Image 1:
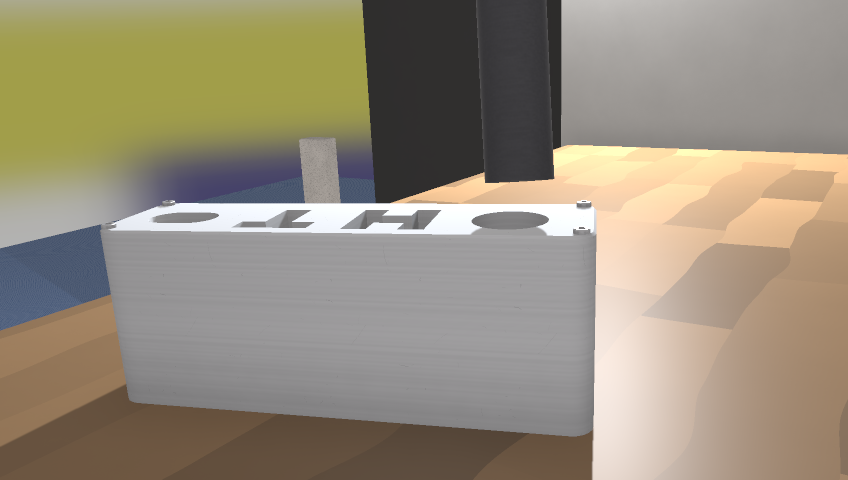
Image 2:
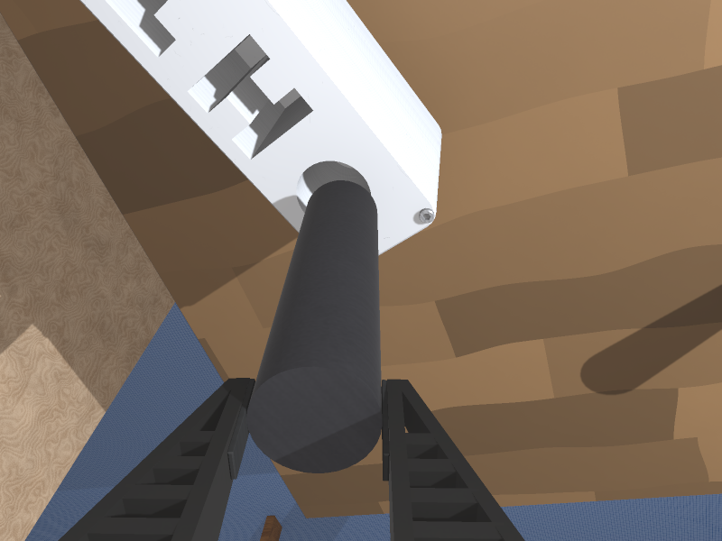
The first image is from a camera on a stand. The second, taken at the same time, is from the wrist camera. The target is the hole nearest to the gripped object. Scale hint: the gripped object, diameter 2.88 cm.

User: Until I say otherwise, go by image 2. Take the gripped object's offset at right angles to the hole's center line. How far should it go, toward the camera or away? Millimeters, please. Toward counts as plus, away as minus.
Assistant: -2.1 mm

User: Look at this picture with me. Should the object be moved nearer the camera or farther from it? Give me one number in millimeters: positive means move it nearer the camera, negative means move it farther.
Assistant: -2.1 mm

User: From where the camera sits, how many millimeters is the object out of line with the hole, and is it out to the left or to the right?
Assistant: 5.7 mm, to the right

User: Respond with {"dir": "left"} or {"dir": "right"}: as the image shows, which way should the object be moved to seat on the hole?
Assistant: {"dir": "left"}

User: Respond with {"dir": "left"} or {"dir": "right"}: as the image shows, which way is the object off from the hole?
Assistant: {"dir": "right"}

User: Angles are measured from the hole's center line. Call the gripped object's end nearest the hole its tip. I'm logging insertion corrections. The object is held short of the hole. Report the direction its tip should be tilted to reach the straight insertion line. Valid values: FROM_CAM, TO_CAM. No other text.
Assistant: TO_CAM

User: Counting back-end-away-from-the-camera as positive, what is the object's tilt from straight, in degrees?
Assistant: -11.3 degrees

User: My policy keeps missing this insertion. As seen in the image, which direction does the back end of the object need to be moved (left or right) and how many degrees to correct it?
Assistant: Left, 3.5 degrees

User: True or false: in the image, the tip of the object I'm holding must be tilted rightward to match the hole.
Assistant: True
